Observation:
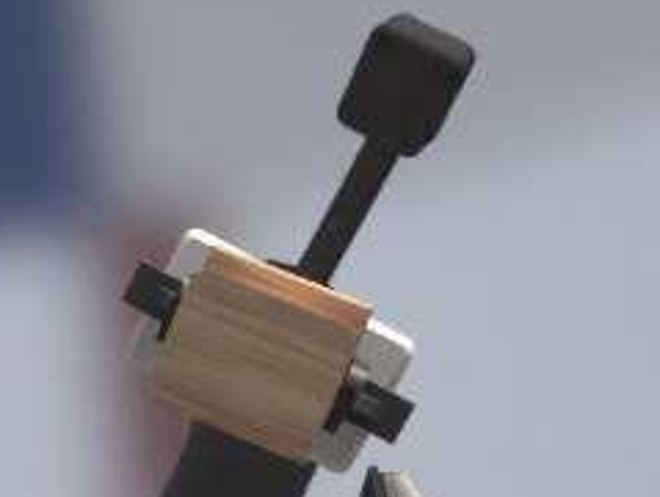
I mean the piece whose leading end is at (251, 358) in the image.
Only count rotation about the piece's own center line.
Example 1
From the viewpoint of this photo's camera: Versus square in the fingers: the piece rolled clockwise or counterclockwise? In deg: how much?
5.7° counterclockwise
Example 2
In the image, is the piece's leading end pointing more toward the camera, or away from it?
Toward
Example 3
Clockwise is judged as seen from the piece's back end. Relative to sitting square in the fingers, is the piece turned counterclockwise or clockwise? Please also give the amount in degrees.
5.7° clockwise
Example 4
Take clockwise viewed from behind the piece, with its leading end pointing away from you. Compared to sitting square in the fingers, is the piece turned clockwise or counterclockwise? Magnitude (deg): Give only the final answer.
5.7° clockwise
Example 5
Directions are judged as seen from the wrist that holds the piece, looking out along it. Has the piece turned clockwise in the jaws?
Yes
